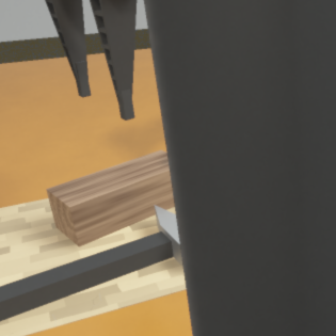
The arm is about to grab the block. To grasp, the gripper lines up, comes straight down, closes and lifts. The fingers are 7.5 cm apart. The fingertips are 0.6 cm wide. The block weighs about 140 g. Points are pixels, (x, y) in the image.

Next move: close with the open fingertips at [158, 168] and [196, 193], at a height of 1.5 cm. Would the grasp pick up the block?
Yes
